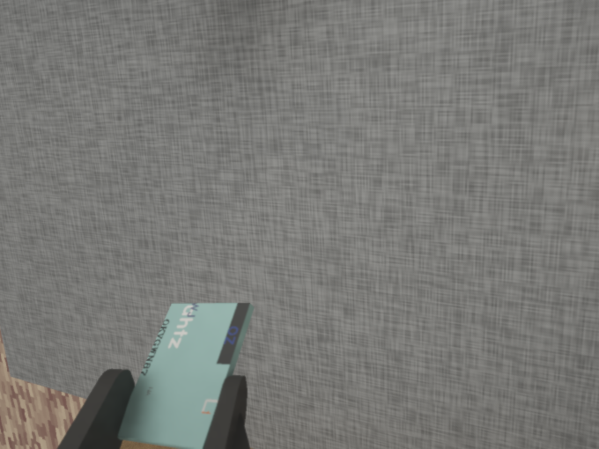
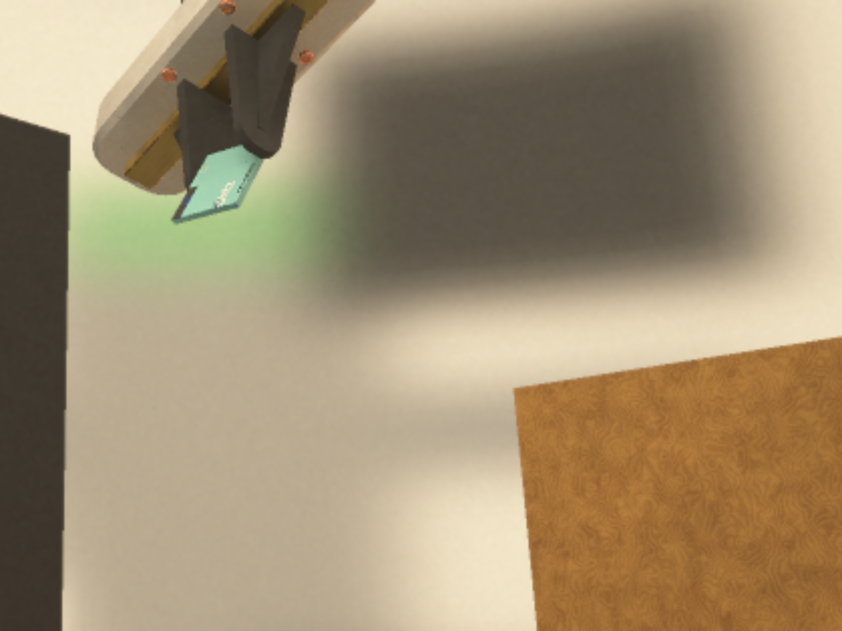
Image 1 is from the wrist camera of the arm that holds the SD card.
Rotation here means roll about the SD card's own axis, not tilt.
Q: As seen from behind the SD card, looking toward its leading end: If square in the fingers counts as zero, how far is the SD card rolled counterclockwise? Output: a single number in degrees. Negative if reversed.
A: +22.3

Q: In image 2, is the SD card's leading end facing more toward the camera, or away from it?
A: Toward

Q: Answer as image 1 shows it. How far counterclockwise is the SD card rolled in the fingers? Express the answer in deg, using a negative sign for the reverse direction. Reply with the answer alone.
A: +22.3
